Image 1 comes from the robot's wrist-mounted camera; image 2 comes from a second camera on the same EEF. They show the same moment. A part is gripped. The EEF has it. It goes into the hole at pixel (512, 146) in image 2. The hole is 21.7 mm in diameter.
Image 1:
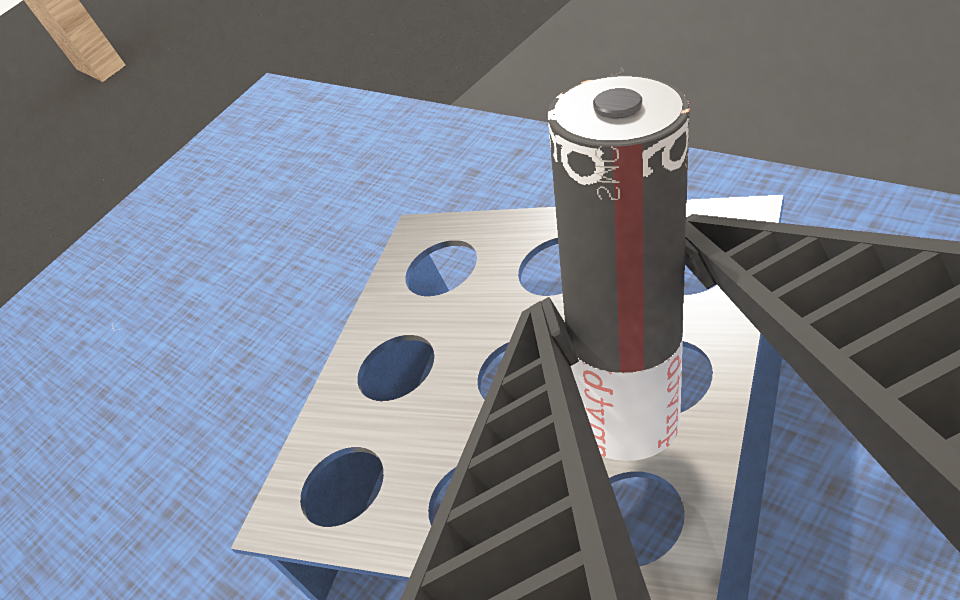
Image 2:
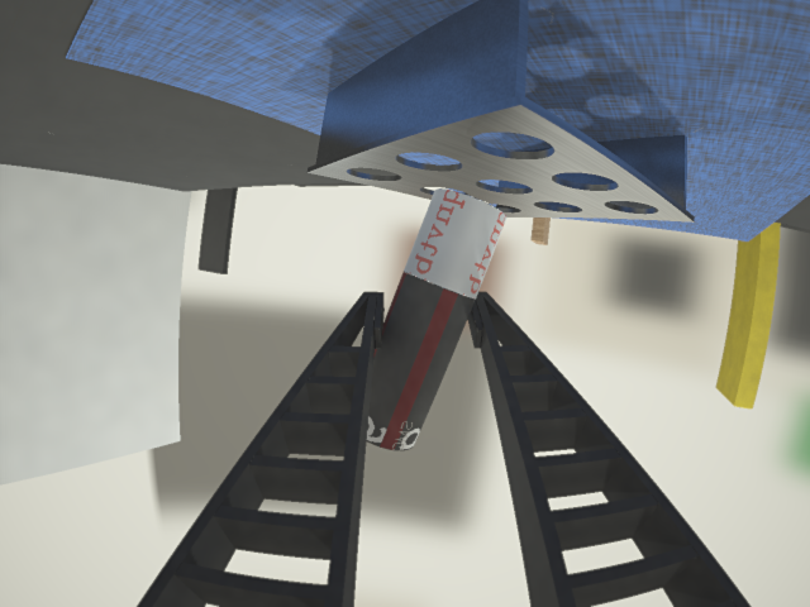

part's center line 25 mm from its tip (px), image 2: (438, 288)
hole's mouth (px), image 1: (630, 517)
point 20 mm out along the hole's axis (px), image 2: (504, 223)
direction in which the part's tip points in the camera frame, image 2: [0.36, -0.93, -0.10]
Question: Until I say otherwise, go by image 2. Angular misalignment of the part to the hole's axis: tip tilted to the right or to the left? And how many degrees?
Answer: 13.9° right
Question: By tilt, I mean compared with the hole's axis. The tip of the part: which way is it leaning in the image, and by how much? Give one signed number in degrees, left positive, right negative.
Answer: -13.9°
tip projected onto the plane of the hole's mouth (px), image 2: (476, 153)
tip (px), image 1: (626, 420)
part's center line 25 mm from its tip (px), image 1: (623, 327)
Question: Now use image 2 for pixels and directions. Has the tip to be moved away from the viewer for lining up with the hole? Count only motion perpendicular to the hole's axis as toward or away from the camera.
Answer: no
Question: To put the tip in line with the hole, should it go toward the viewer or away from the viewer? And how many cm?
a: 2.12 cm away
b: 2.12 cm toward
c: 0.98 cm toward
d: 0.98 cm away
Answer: c
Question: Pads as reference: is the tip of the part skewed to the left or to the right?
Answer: right
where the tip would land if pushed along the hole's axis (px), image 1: (642, 460)
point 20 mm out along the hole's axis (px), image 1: (604, 463)
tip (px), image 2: (471, 203)
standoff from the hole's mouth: 1.44 cm
